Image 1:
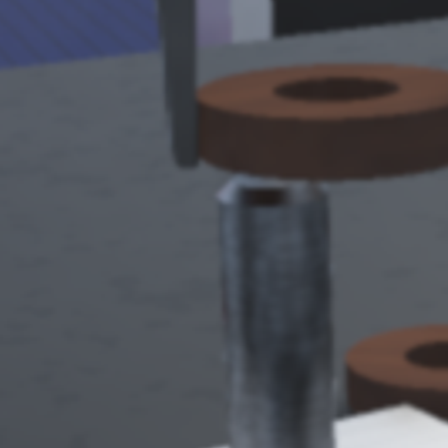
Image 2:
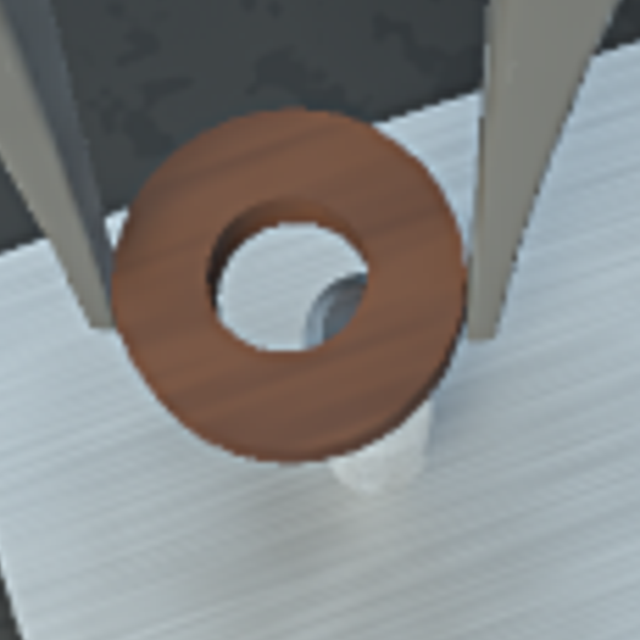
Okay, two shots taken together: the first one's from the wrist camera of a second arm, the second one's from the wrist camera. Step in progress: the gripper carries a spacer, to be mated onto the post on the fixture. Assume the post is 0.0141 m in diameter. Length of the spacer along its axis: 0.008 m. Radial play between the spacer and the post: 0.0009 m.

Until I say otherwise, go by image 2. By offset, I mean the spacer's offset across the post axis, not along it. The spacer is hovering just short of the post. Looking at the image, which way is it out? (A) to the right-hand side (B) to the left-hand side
B
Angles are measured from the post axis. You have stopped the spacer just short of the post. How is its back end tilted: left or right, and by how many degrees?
Left, 2.0°
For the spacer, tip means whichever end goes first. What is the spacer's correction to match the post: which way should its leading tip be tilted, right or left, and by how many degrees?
Left, 2.0 degrees
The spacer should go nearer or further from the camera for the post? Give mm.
Nearer, 3.5 mm.
